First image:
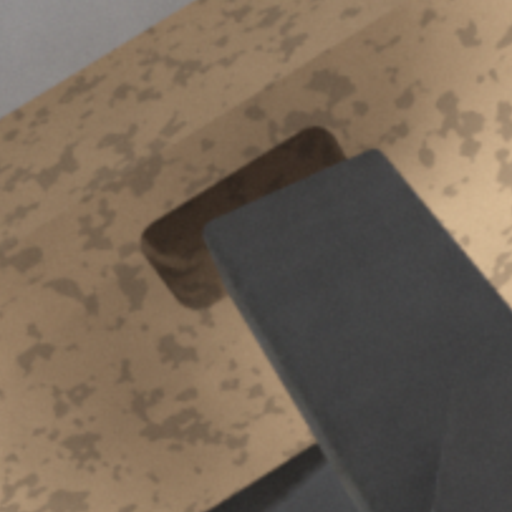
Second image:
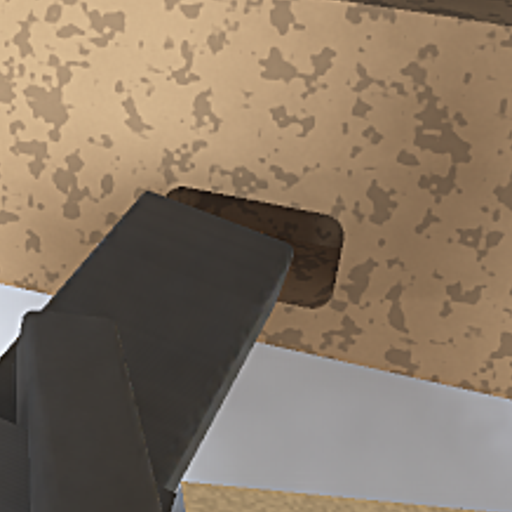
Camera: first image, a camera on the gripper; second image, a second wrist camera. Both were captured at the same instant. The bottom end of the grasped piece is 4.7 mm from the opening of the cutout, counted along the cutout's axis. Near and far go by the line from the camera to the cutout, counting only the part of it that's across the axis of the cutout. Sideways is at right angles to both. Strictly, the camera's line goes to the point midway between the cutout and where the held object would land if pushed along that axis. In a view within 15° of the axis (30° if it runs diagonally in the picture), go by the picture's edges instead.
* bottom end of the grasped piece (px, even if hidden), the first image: (303, 221)
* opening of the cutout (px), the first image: (255, 220)
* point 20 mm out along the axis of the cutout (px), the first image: (313, 313)
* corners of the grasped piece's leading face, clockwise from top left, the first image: (202, 225), (377, 146), (399, 218), (231, 295)
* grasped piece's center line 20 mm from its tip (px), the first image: (368, 313)
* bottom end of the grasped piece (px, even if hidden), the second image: (207, 251)
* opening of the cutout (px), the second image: (247, 247)
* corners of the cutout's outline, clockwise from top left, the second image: (165, 182), (348, 218), (329, 312), (154, 274)
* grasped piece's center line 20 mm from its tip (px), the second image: (166, 311)
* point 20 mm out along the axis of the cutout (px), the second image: (213, 305)
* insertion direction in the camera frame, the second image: [0.36, -0.46, 0.81]
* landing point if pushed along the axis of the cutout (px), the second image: (215, 238)
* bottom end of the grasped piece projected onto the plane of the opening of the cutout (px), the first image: (290, 201)
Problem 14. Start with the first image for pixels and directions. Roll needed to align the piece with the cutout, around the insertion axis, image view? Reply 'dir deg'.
ccw 10
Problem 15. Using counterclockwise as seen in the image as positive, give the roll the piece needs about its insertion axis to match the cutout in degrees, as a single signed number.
10
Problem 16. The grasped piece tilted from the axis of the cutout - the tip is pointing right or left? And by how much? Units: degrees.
1° left
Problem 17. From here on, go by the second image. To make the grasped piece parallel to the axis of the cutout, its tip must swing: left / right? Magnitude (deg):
1° left
